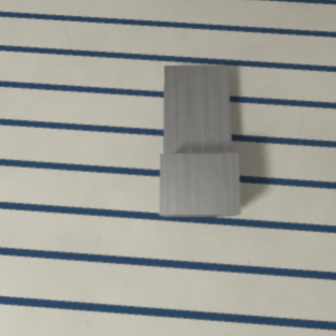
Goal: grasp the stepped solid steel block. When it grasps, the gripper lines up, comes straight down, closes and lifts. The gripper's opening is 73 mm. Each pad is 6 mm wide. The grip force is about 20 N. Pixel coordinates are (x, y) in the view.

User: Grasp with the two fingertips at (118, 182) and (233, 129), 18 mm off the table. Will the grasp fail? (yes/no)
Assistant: yes
